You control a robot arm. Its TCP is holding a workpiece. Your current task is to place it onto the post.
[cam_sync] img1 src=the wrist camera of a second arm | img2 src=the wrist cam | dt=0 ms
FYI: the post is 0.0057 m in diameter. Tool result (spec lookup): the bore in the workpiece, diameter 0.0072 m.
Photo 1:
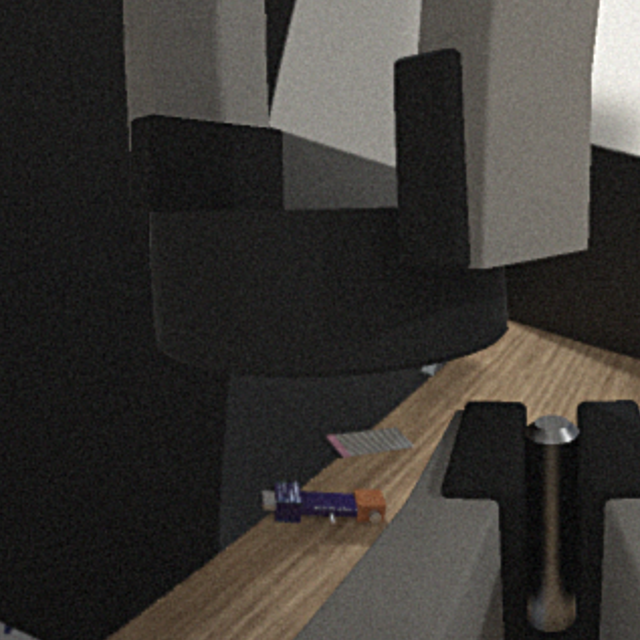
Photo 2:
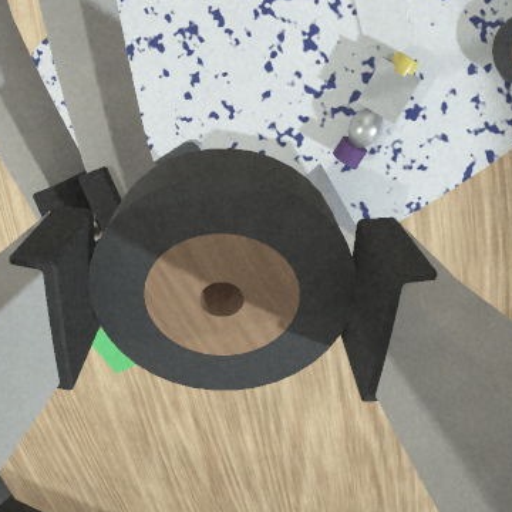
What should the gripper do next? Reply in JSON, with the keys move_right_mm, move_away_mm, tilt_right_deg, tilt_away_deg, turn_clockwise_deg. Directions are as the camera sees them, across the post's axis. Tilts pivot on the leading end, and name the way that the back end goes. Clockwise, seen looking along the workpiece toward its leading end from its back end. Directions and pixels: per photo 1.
{"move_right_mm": 24.4, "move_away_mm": -17.8, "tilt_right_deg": 1, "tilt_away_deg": -10, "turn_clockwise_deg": 0}
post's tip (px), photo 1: [551, 422]
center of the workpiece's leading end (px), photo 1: [332, 338]
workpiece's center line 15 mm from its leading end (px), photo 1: [325, 220]
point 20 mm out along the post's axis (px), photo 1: [551, 238]
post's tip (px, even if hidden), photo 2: [86, 232]
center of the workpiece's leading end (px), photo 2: [223, 253]
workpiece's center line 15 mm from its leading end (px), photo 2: [221, 296]
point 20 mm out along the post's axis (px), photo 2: [41, 263]
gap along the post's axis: 4 mm
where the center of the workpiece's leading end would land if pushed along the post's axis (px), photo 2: [226, 247]
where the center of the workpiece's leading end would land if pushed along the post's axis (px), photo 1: [335, 366]
